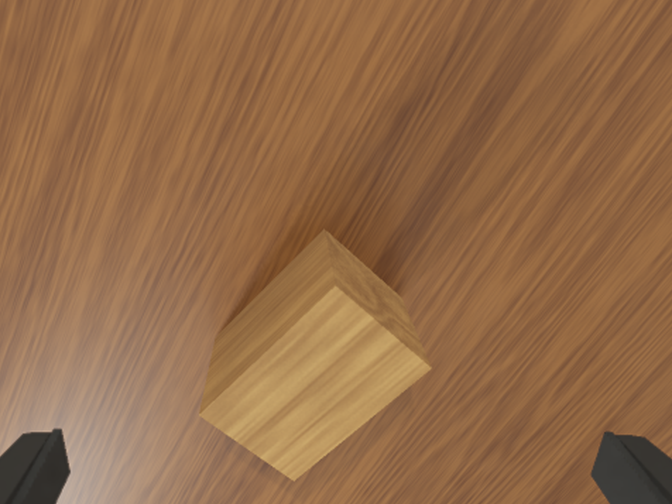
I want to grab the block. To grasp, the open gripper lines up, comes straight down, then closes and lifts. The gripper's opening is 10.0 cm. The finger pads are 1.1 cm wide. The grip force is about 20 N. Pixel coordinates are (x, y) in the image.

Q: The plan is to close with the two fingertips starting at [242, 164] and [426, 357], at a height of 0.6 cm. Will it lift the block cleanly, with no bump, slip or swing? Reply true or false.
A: true
